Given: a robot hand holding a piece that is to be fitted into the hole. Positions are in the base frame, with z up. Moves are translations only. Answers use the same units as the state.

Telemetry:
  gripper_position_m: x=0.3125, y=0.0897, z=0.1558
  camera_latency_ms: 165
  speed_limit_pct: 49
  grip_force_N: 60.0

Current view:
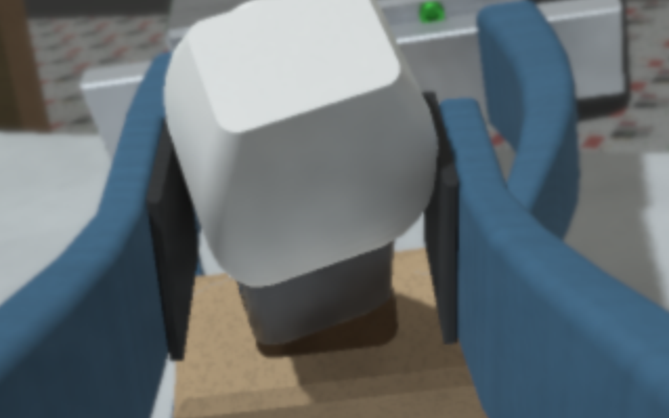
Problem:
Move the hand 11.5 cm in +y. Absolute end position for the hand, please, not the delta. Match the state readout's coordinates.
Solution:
x=0.3125, y=0.2047, z=0.1558
